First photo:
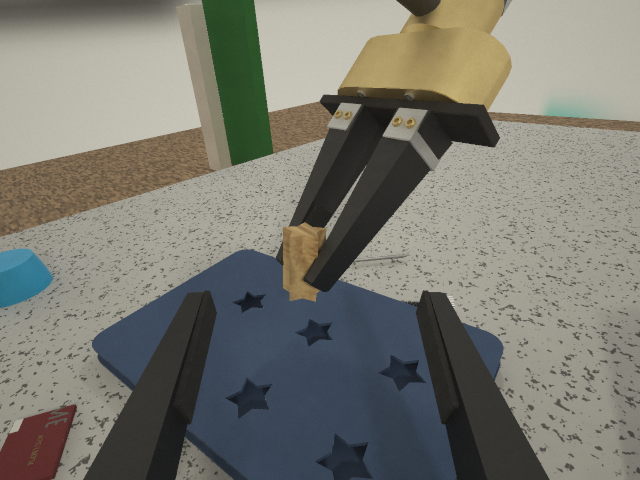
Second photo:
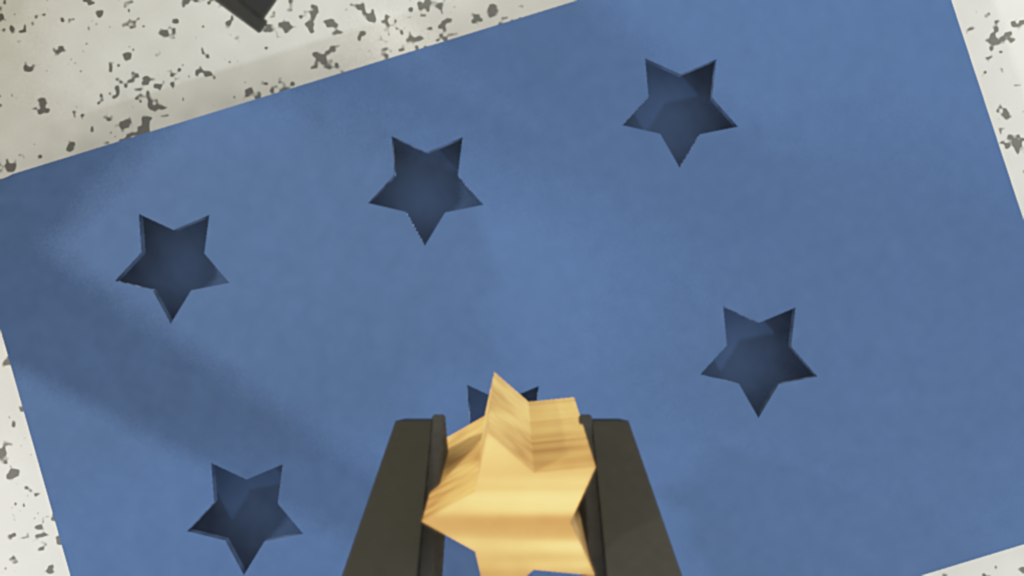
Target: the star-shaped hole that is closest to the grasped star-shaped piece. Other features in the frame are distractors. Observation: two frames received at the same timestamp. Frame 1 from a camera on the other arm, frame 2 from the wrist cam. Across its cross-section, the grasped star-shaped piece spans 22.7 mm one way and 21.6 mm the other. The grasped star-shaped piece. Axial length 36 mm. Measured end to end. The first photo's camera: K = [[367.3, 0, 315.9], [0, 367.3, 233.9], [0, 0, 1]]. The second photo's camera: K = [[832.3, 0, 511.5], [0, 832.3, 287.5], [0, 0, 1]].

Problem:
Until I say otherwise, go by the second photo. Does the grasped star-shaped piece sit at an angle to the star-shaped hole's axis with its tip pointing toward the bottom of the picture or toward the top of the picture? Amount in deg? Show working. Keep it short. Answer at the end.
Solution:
Tip at (516, 438)
30 mm back along its center line: (517, 503)
If it were straight, that would be at (514, 472)
The difference has a component of 31.4 px toward the bottom of the picture
At about 7.62 px/mm, that's 31.4 / 7.62 = 4.1 mm
Its back end leans asin(4.1 / 30) = 8° that way, so its tip points toward the top of the picture
So: Up, 8°

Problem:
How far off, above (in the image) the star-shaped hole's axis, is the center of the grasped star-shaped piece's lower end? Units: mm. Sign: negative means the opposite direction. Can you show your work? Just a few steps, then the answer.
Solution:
Tip at (516, 438), star-shaped hole at (501, 435)
Gap along the axis ≈ 28.6 mm
Pushed straight in, it lands at (517, 417)
Its miss has a component of 17.8 px toward the top of the picture
Scale that way ≈ 4.96 px/mm
Offset = 17.8 / 4.96 = 3.6 mm
So: 3.6

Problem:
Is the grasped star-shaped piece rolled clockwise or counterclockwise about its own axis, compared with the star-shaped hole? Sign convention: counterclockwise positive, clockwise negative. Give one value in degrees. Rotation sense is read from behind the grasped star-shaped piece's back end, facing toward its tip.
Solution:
-17

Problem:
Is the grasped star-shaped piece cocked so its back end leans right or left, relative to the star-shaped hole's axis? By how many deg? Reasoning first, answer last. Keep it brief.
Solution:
Tip at (516, 438)
30 mm back along its center line: (517, 503)
If it were straight, that would be at (514, 472)
The difference has a component of 2.9 px right
At about 7.57 px/mm, that's 2.9 / 7.57 = 0.4 mm
Its back end leans asin(0.4 / 30) = 1° that way, so its tip points left
So: Right, 1°
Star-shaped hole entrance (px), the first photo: (315, 331)
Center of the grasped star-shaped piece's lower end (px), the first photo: (303, 291)
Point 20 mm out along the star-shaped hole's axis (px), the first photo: (313, 304)
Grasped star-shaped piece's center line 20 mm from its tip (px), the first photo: (303, 259)
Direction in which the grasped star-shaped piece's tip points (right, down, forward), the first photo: [-0.03, 0.93, 0.38]
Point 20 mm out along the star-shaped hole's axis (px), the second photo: (499, 451)
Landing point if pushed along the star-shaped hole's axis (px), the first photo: (307, 331)
